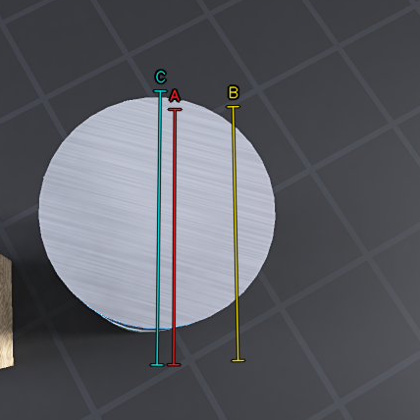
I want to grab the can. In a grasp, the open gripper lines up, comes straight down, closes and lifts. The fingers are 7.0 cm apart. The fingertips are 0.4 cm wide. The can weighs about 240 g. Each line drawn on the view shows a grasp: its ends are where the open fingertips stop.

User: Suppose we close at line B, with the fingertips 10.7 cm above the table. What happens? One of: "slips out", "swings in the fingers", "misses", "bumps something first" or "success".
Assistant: slips out
